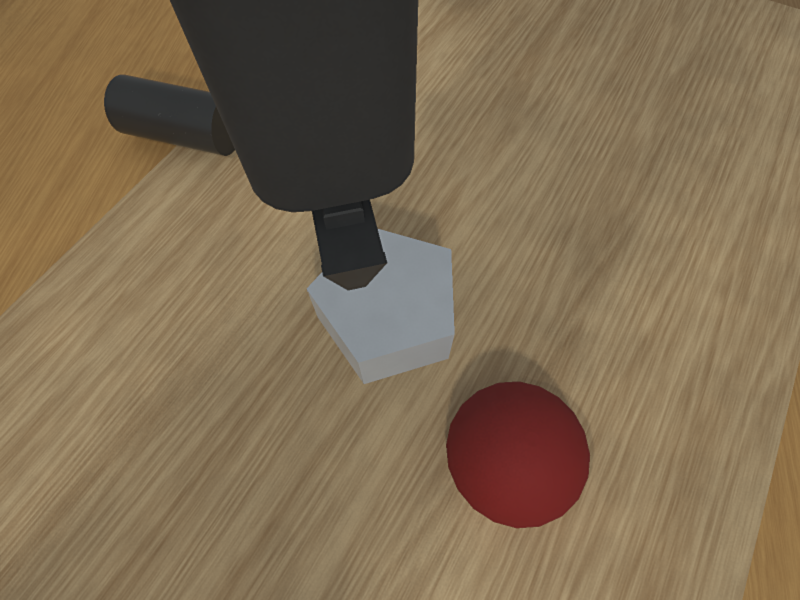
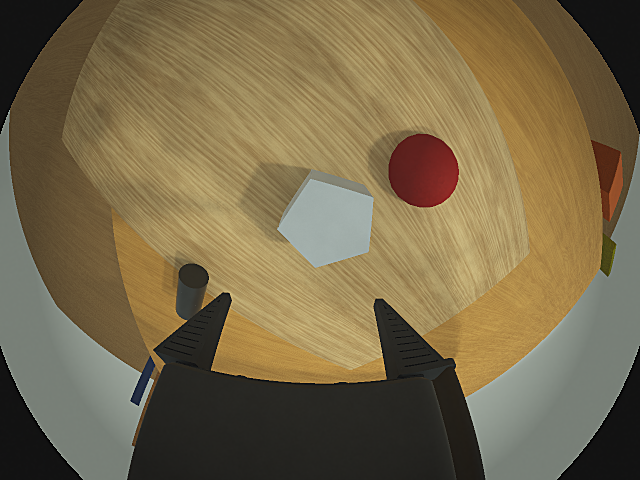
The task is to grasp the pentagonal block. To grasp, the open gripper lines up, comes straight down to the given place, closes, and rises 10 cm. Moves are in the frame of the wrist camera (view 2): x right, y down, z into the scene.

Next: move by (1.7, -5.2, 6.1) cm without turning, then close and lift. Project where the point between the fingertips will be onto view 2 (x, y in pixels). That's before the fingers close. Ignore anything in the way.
(327, 218)

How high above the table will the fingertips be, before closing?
1.8 cm

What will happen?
It's held firmly, and lifts cleanly.

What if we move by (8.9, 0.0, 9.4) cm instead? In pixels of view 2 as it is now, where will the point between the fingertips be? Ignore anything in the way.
(395, 273)

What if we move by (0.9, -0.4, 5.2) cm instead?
(317, 277)
